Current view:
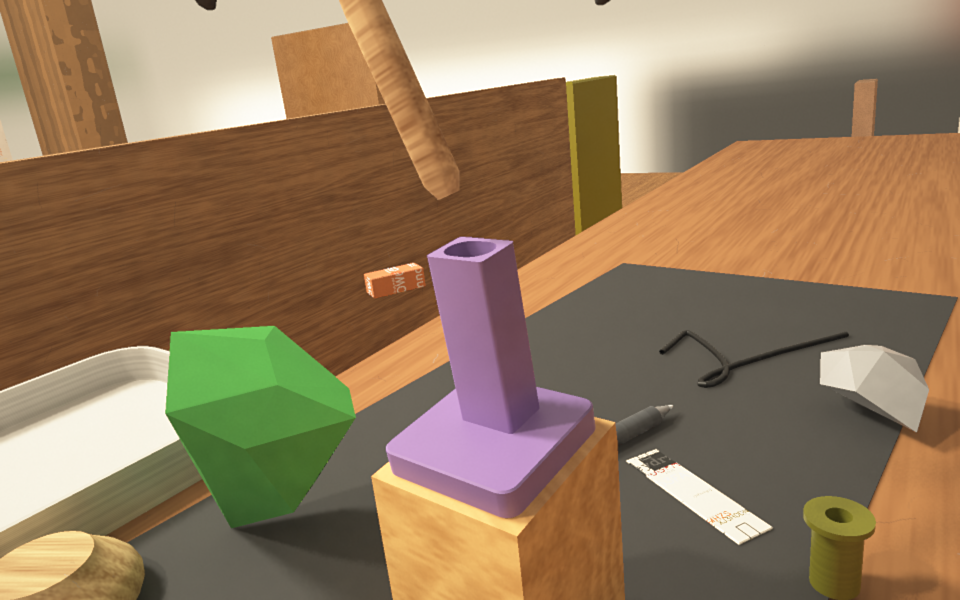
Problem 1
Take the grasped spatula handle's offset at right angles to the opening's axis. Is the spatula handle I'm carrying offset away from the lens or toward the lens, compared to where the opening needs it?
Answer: It's offset away from the lens.

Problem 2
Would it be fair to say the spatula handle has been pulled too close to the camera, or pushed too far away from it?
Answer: pushed

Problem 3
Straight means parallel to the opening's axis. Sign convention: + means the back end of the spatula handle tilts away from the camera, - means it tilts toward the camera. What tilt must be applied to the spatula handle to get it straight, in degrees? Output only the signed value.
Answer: -13.6

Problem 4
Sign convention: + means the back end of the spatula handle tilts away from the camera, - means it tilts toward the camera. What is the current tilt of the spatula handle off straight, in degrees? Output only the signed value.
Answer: +13.6

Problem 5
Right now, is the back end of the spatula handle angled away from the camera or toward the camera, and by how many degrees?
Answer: Away from the camera, 13.6 degrees

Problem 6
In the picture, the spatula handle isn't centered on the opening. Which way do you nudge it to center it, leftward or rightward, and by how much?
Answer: Rightward, 2.4 mm

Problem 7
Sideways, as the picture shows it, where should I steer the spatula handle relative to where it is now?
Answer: Further right

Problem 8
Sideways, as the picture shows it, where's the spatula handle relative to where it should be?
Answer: Too far left

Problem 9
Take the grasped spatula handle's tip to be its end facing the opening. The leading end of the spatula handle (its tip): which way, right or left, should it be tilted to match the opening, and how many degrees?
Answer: Left, 13.9°
